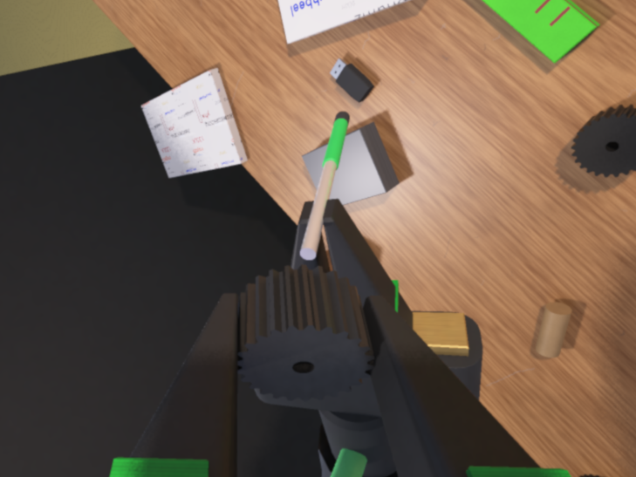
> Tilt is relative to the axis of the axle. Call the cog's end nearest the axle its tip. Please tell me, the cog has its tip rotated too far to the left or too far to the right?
Too far to the left.
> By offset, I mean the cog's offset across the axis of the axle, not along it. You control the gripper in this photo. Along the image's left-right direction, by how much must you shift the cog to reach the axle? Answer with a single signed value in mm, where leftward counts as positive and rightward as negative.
+1.1 mm
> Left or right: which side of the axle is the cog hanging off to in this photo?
right
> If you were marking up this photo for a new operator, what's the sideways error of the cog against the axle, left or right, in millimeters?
Right, 1.1 mm
